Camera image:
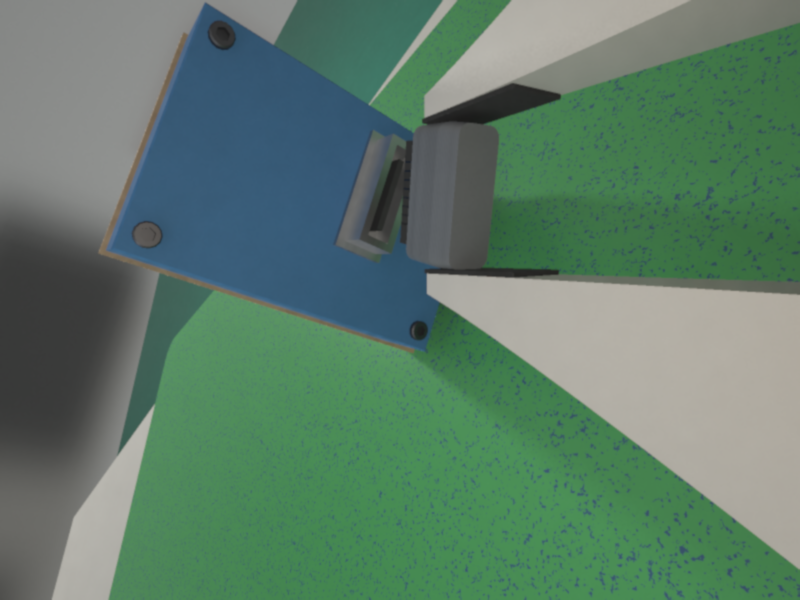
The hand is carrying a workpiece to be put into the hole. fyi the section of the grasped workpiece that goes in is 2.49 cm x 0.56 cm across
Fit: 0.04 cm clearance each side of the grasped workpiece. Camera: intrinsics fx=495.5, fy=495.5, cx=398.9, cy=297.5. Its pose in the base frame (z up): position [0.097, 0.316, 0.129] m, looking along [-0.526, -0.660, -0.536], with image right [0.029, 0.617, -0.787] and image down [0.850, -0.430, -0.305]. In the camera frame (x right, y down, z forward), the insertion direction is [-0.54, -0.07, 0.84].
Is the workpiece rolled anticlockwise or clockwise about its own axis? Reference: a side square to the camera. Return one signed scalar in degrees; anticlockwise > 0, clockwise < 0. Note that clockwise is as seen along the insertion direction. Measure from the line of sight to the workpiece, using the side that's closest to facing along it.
2.2

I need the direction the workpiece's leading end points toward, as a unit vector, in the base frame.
[-0.65, -0.76, 0.00]

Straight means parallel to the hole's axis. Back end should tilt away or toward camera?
away

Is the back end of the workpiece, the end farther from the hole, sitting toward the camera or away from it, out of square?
Toward the camera

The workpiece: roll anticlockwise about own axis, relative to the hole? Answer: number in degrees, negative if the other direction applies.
21.8

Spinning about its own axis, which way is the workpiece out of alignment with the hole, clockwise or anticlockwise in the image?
It's out anticlockwise.

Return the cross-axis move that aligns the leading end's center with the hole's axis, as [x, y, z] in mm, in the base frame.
[-0.2, 0.1, 0.9]

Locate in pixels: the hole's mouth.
(392, 194)

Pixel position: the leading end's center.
(412, 193)

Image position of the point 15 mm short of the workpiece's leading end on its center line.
(445, 196)

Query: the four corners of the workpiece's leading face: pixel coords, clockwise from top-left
(405, 140), (424, 142), (418, 242), (399, 242)

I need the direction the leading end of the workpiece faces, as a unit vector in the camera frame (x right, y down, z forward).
[-0.48, -0.23, 0.85]

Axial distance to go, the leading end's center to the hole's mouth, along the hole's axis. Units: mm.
8 mm

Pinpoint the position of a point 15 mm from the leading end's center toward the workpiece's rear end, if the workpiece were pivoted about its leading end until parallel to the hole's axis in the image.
(449, 186)
